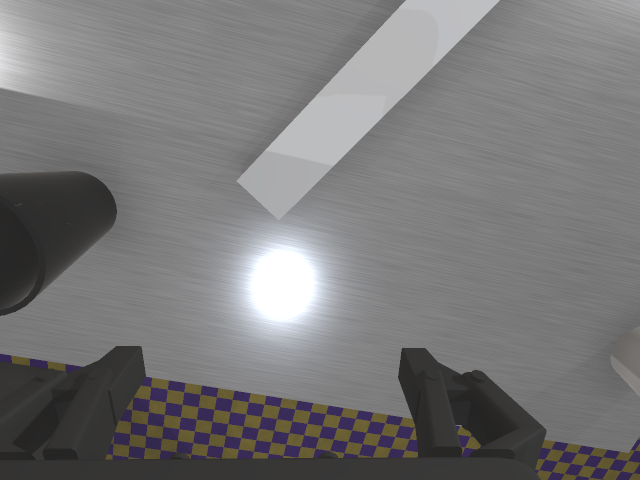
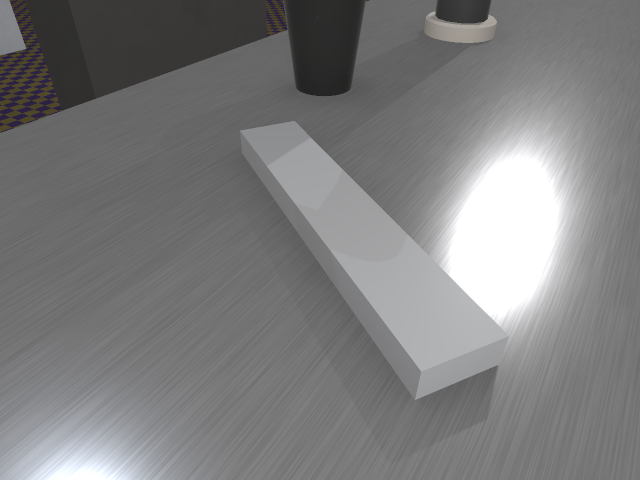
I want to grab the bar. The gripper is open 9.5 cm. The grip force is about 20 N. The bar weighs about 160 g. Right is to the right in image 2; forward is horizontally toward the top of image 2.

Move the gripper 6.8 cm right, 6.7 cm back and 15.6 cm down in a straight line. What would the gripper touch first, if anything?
Nothing
